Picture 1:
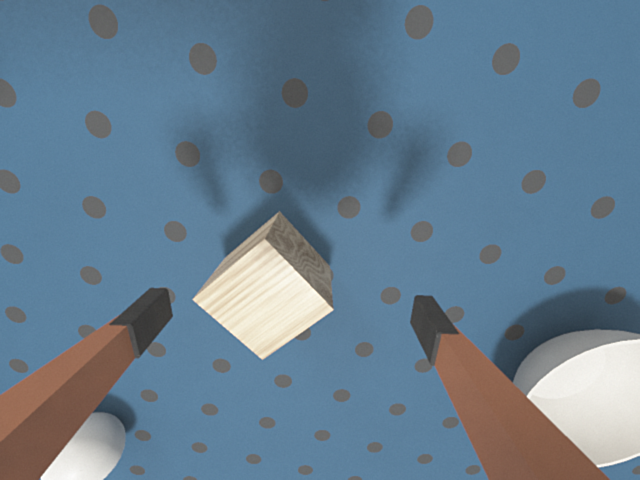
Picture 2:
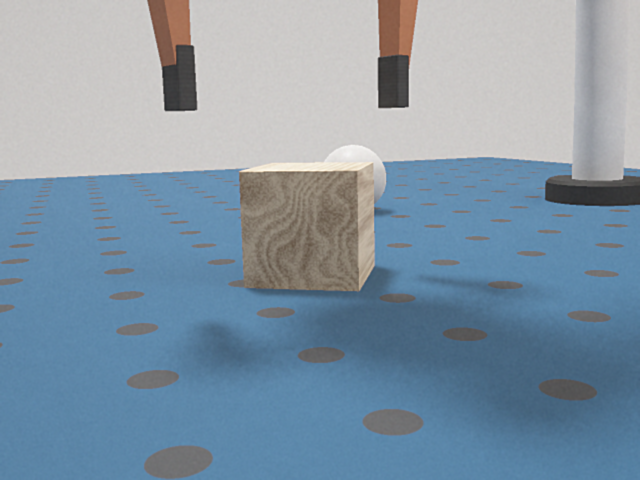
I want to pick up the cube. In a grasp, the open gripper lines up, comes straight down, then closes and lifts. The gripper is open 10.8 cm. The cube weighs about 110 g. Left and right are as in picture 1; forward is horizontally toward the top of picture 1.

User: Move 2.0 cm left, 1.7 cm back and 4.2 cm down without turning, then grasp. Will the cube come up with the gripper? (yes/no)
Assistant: yes
